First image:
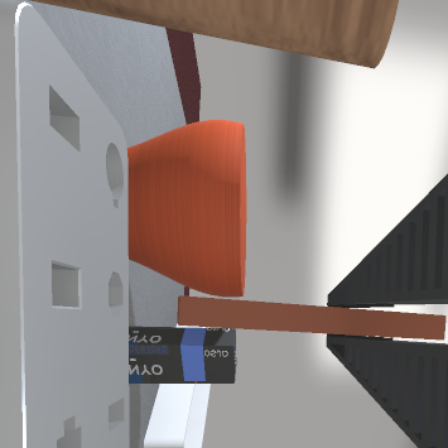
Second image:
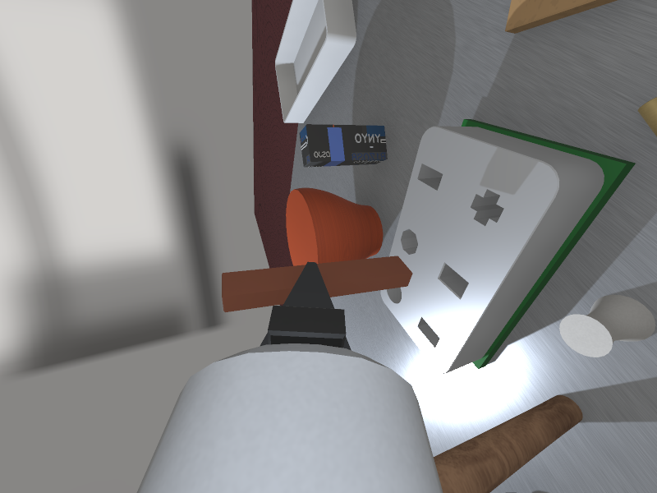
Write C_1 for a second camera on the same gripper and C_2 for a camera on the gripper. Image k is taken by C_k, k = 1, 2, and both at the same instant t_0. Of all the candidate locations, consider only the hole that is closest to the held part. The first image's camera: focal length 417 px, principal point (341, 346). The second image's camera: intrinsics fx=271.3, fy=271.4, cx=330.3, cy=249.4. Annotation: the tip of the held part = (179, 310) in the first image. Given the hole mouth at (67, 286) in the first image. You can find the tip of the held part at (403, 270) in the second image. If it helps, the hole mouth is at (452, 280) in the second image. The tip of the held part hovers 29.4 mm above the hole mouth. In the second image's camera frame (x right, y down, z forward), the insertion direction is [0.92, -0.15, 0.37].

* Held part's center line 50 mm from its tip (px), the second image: (319, 280)
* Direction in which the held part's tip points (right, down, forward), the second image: [0.94, -0.08, 0.33]
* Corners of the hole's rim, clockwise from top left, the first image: (52, 262), (80, 270), (81, 307), (53, 305)

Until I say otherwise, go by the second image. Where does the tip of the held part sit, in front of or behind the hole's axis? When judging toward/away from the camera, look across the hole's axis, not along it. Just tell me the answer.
Behind

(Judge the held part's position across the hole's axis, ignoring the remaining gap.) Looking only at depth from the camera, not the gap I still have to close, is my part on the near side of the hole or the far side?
It's on the far side.
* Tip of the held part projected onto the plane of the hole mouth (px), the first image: (83, 308)

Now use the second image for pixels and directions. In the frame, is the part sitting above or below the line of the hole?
Above

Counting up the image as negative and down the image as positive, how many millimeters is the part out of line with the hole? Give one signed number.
-12.0 mm
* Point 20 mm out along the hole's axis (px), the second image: (425, 287)
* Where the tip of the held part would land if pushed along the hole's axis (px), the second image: (443, 261)

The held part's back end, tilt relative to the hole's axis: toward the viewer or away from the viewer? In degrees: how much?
Away, 2°

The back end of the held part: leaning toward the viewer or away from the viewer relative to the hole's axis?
Away
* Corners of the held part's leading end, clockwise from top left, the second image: (398, 256), (412, 273), (408, 285), (395, 268)
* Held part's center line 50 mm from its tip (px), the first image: (324, 320)
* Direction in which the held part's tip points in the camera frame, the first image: [-0.96, -0.05, -0.28]

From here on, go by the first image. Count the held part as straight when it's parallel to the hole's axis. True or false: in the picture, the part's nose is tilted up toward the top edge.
True

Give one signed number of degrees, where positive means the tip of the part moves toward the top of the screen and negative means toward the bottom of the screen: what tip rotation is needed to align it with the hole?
-2

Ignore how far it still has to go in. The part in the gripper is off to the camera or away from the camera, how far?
Away from the camera, 10.5 mm.
